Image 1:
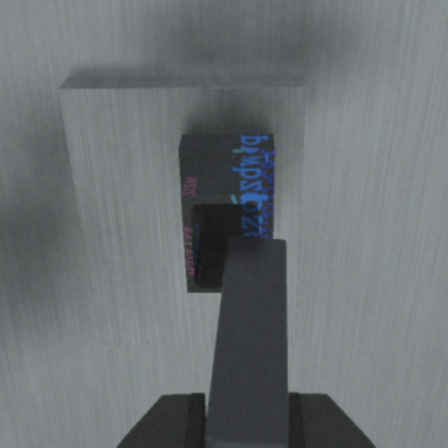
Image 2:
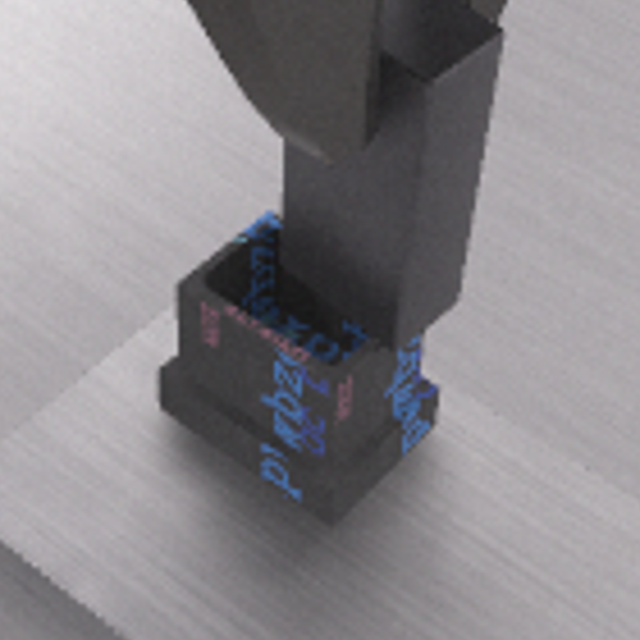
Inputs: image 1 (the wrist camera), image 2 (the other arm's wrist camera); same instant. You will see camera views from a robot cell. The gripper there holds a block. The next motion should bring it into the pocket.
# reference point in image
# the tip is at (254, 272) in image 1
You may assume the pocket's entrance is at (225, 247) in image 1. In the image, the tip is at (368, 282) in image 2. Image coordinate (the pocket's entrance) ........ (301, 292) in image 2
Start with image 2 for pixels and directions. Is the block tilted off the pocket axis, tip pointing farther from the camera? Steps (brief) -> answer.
If it were straight, the block would be seen about 44° from end-on
It's seen about 40° from end-on
Its rear end leans 44 - 40 = 4° closer to the camera, so its tip points farther from the camera
Answer: Yes
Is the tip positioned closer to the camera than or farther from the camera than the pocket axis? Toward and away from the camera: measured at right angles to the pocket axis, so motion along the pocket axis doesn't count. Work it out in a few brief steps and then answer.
Image 2: tip at (368, 282), pocket at (301, 292)
Image 1: tip at (254, 272), pocket at (225, 247)
Let g be the gap along the axis, d the offset away from image 2's camera, and s the offset to the right in image 2
s ≈ 8.0 mm
In image 2 it looks 1.5 mm out along the axis: 0.69 g + 0.73 d - 0.02 s = 1.5
In image 1 it looks 4.7 mm out along the axis: 0.61 g - 0.52 d + 0.6 s = 4.7
Solving: g = 1.0 mm, d = 1.3 mm
Answer: Farther
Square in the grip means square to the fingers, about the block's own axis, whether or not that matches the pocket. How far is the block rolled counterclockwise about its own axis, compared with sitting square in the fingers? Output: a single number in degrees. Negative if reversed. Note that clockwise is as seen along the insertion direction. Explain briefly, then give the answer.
Across its tip, its midline runs from (310, 237) to (429, 328)
Square in the fingers, that would run from (306, 240) to (433, 324)
So it's rolled about 4° clockwise
Answer: -4
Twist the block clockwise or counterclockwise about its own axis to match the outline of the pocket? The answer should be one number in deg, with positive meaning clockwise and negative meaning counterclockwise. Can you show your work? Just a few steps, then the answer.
Across its tip, its midline runs from (310, 237) to (429, 328)
Matched to the pocket, that would run from (306, 240) to (433, 324)
So it's rolled about 4° clockwise
Answer: -4
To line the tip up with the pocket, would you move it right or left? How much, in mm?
Left, 8.0 mm
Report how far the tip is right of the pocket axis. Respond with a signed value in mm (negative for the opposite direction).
+8.0
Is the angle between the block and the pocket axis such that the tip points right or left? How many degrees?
Left, 1°
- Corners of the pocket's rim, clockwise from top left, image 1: (189, 204), (259, 203), (258, 288), (194, 288)
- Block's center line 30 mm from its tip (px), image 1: (246, 400)
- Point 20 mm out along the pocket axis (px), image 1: (221, 318)
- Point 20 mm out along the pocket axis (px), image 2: (305, 169)
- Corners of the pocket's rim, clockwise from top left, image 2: (196, 281), (271, 221), (407, 303), (334, 370)
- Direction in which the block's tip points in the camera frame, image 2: [-0.07, 0.66, 0.75]
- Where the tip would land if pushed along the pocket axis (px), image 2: (368, 287)
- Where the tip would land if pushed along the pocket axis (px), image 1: (254, 269)
